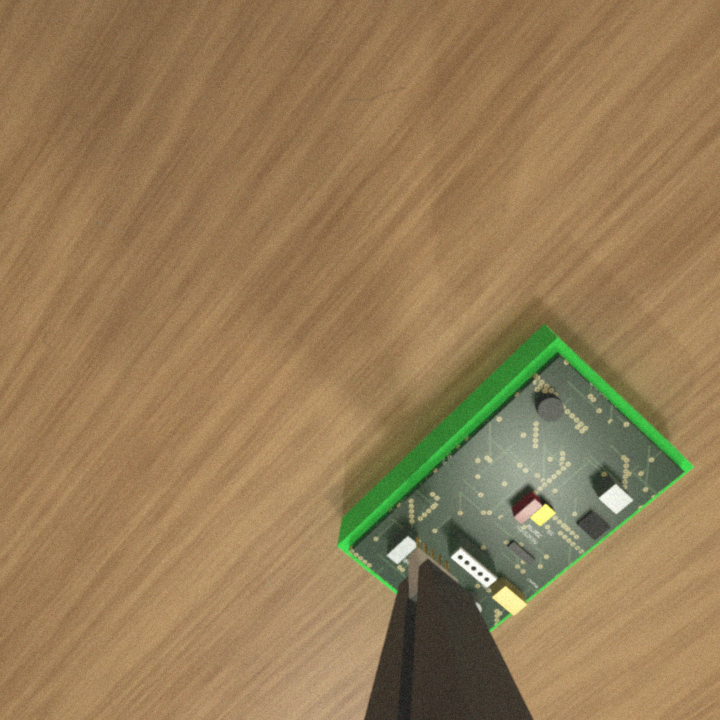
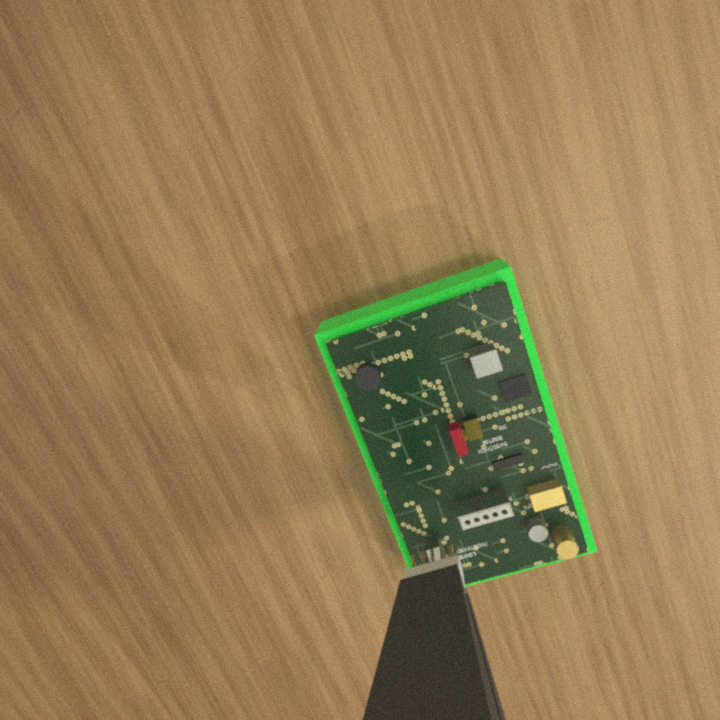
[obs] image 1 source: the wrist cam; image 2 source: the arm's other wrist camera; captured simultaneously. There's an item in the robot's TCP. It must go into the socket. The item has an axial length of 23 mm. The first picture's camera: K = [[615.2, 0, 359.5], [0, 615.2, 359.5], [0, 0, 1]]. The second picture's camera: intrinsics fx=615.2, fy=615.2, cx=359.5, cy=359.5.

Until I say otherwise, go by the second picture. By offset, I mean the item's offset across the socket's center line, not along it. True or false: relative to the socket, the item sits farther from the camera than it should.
True
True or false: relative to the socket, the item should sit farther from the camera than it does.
False
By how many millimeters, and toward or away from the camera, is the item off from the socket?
3.3 mm away from the camera.
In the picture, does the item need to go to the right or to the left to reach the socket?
It needs to go to the right.
